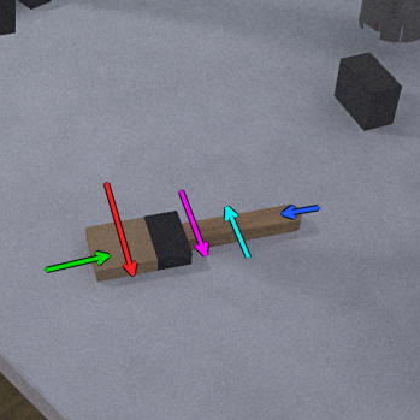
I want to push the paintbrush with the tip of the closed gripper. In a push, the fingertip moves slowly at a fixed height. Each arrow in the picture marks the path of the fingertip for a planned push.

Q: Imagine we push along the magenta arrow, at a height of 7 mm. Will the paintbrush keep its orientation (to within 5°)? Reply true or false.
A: false
